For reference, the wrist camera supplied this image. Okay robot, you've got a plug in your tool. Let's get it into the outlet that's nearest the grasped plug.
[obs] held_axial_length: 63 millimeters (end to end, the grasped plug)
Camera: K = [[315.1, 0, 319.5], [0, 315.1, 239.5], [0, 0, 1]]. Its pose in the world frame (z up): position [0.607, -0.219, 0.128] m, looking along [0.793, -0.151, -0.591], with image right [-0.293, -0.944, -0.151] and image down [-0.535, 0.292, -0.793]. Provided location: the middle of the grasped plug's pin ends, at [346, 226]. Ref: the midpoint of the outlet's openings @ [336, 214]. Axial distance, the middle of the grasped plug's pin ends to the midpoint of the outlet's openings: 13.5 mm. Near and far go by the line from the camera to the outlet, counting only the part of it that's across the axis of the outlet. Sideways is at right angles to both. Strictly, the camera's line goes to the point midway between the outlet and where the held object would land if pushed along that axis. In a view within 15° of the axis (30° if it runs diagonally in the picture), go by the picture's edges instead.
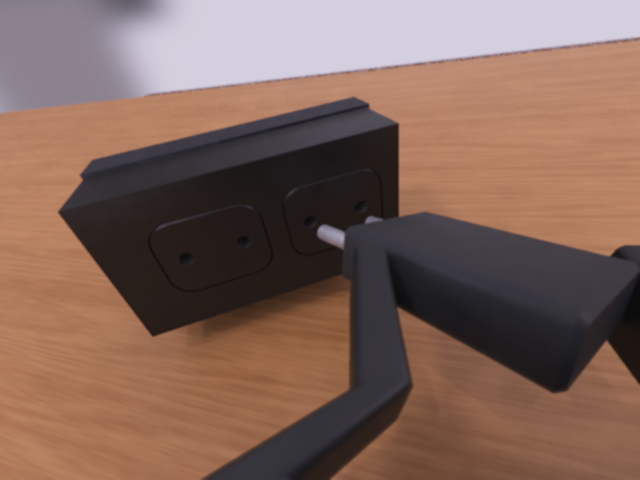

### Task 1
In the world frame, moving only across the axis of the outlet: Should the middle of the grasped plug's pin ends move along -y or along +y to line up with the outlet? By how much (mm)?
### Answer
-y, 0.8 mm
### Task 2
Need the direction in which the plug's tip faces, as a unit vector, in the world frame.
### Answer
[0.92, 0.37, -0.13]
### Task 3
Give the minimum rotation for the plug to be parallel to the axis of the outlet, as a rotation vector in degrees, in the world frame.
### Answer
[0, -8, -22]
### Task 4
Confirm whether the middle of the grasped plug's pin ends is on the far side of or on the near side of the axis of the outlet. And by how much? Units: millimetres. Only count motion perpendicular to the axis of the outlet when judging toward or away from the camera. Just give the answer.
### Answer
near side, 3.3 mm
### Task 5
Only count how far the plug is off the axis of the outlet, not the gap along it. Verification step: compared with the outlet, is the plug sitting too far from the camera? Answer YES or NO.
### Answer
NO
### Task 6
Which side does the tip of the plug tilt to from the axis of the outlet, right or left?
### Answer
left
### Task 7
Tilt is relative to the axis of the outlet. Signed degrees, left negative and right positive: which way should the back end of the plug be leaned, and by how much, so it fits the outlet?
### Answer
-23.3°
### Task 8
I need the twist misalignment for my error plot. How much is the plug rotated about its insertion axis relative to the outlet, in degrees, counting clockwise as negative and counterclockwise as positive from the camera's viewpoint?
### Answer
-17.6°
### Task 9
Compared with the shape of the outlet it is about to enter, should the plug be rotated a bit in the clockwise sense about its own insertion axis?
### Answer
No
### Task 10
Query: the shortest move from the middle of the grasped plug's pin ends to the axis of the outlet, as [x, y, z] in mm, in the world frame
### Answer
[0.0, -0.8, -3.3]
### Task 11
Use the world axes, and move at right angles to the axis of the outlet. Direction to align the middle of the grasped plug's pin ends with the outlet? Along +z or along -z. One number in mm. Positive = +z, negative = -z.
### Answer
-3.3
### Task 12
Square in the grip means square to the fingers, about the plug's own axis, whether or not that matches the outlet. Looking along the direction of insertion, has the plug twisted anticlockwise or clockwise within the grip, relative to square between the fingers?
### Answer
clockwise
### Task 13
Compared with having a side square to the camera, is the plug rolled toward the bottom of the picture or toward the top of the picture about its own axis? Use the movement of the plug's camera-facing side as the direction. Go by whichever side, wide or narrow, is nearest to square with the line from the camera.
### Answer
down
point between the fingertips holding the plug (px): [487, 273]
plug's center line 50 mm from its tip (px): [521, 291]
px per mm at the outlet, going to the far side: 2.3
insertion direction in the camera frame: [-0.29, -0.54, 0.79]
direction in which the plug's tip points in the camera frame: [-0.60, -0.28, 0.75]
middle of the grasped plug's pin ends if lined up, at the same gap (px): [350, 234]
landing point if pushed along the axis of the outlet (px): [332, 207]
